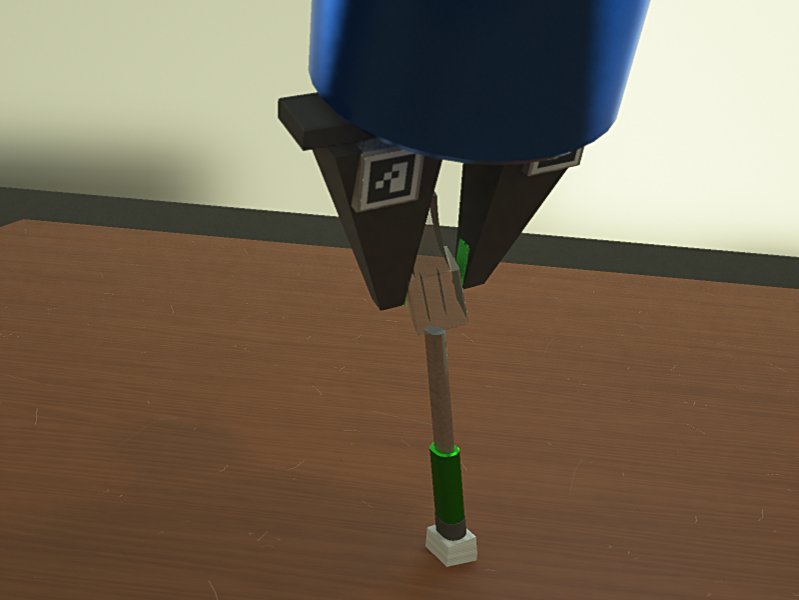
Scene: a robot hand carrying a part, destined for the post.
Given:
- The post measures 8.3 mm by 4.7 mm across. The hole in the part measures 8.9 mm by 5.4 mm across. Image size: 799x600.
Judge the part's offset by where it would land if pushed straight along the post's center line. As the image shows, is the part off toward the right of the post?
Yes

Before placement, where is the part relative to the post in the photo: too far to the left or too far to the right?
It's too far to the right.

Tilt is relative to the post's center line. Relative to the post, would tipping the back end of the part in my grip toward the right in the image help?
Yes

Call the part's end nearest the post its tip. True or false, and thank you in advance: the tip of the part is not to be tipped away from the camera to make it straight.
True

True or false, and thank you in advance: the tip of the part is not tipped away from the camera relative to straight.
False

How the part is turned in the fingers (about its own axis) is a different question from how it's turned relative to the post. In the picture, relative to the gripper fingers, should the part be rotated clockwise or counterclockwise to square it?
It should be rotated counterclockwise.

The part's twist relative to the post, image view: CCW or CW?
CW

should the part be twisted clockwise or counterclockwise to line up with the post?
counterclockwise

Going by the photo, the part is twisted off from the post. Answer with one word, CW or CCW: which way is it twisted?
CW
